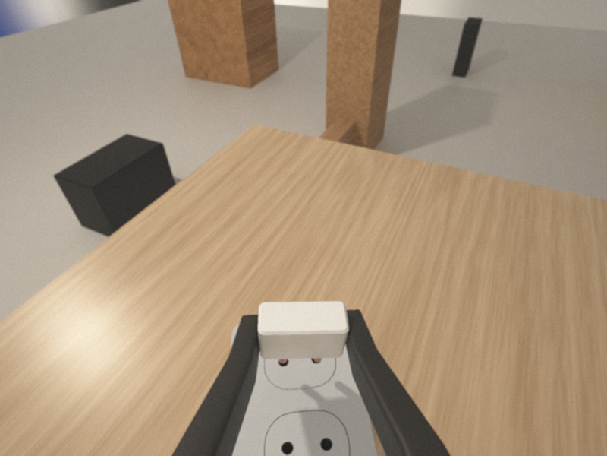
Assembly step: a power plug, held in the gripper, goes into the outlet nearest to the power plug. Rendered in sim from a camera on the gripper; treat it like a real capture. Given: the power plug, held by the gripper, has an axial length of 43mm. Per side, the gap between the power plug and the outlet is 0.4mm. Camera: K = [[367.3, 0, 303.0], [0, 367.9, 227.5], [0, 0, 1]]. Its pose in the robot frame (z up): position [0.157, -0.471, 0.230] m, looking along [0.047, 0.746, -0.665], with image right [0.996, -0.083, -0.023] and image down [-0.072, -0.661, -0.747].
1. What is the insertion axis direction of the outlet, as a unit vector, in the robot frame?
[0.00, 0.00, -1.00]

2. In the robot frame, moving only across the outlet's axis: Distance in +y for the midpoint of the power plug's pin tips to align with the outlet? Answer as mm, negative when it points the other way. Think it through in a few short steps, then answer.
Move right ≈ -0.2 mm, along [1.00, -0.02, 0.00]
Move away from the camera ≈ 6.3 mm, along [0.02, 1.00, 0.00]
y: -0.2 × -0.02 + 6.3 × 1.0 = 6.3 mm
Answer: 6.3

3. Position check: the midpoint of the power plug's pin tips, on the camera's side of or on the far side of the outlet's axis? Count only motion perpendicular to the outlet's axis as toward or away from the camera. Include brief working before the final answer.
Tip at (300, 359), outlet at (299, 360)
Gap along the axis ≈ 12.5 mm
Pushed straight in, it lands at (300, 370)
Its miss has a component of 10.5 px towards the camera
Scale that way ≈ 1.66 px/mm
Offset = 10.5 / 1.66 = 6.3 mm
Answer: Camera's side

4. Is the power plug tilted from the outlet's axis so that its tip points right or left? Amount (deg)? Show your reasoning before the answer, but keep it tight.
Tip at (300, 359)
30 mm back along its center line: (302, 330)
If it were straight, that would be at (298, 328)
The difference has a component of 3.5 px right
At about 2.06 px/mm, that's 3.5 / 2.06 = 1.7 mm
Its top leans asin(1.7 / 30) = 3° that way, so its tip points left
Answer: Left, 3°

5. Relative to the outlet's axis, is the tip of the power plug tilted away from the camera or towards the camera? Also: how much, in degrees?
Away, 3°

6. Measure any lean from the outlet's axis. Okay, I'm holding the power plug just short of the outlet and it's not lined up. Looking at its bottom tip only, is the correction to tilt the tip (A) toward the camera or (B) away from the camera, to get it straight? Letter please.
A

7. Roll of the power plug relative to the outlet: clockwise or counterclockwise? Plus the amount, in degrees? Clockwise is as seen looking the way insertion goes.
Clockwise, 2°

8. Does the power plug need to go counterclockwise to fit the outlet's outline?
Yes

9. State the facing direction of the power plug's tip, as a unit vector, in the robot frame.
[-0.06, 0.05, -1.00]

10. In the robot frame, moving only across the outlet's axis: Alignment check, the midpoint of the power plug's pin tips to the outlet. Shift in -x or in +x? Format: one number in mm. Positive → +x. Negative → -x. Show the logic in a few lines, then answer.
Move right ≈ -0.2 mm, along [1.00, -0.02, 0.00]
Move away from the camera ≈ 6.3 mm, along [0.02, 1.00, 0.00]
x: -0.2 × 1.0 + 6.3 × 0.02 = -0.1 mm
Answer: -0.1

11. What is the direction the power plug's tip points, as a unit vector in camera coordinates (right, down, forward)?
[-0.04, 0.71, 0.70]

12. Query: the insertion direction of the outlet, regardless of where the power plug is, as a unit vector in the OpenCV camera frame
[0.02, 0.75, 0.66]
